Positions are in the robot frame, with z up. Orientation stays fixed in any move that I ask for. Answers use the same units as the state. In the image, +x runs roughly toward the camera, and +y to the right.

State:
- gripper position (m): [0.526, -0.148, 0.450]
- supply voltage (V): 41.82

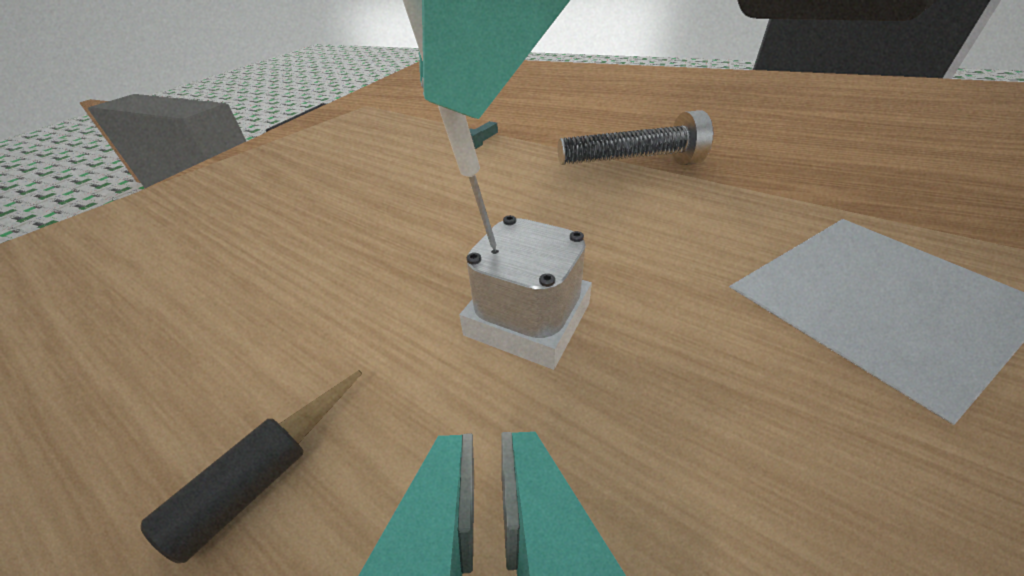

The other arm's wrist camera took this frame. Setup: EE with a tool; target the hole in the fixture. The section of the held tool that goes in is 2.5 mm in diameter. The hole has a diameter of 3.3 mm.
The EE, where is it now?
[0.526, -0.148, 0.450]

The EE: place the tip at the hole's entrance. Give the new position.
[0.526, -0.148, 0.450]

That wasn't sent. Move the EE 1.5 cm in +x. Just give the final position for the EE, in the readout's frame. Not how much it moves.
[0.541, -0.148, 0.450]
